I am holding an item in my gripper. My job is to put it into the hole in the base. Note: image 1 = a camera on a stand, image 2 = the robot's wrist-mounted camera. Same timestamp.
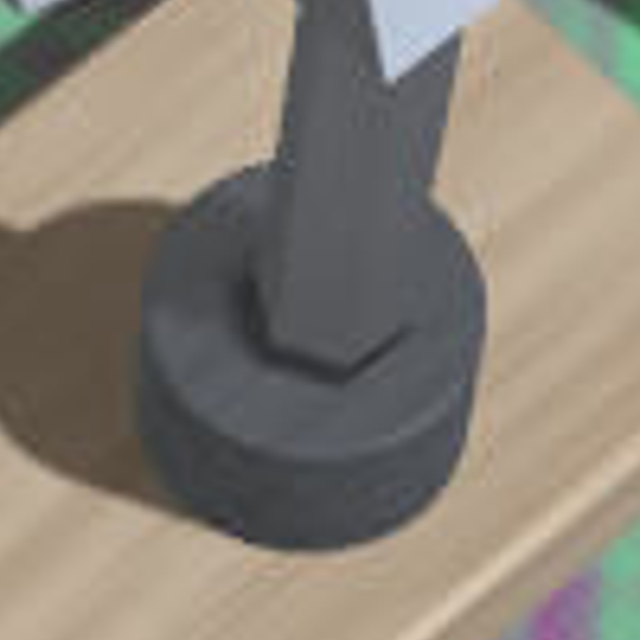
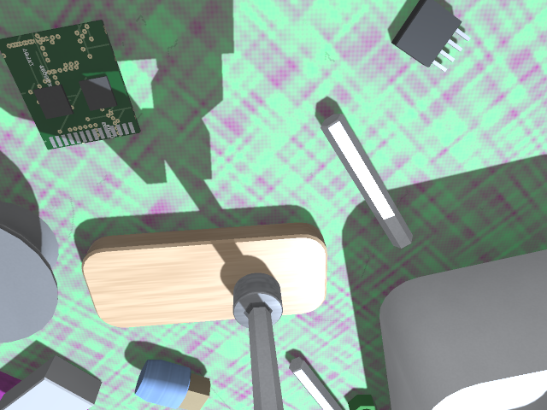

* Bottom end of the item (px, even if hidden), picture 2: [259, 313]
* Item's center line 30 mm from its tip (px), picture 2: [266, 385]
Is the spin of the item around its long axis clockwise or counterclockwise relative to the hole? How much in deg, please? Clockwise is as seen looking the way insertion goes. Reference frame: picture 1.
Clockwise, 2 degrees
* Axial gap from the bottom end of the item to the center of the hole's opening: 0 mm
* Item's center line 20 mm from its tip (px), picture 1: [366, 96]
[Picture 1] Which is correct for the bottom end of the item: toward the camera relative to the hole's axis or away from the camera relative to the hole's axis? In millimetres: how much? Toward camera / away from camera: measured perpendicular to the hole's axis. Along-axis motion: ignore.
0 mm
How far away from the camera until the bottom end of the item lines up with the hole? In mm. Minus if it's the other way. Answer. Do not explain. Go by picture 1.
0
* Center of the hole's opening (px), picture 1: [315, 302]
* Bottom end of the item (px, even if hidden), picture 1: [330, 304]
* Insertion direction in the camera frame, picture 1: [-0.04, 0.42, 0.91]
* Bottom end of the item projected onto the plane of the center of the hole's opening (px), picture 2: [259, 313]
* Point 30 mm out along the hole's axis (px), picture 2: [261, 383]
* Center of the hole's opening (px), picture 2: [258, 311]
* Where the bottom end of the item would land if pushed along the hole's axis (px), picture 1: [330, 307]
